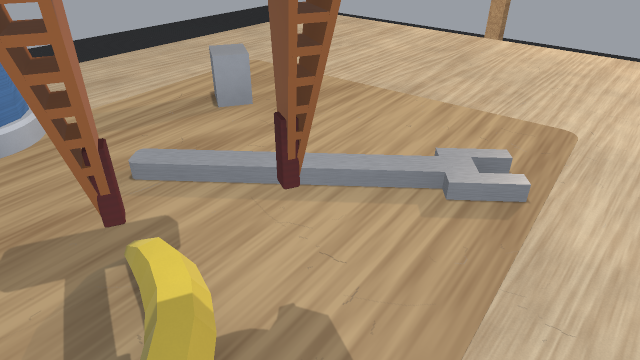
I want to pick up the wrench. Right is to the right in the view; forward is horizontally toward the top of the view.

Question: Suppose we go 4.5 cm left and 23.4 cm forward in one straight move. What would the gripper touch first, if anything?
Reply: Nothing
